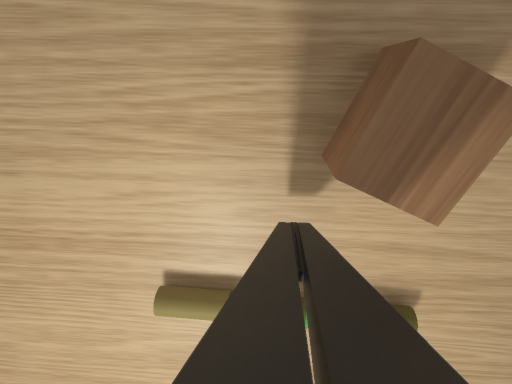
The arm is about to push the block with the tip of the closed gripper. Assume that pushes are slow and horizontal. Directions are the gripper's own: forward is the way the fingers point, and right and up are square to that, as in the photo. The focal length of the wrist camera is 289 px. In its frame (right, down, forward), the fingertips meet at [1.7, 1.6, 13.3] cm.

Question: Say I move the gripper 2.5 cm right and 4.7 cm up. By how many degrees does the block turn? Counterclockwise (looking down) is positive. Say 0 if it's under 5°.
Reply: -25

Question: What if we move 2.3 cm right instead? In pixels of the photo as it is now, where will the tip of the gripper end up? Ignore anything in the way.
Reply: [344, 228]

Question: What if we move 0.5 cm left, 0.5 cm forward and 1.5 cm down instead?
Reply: [280, 249]
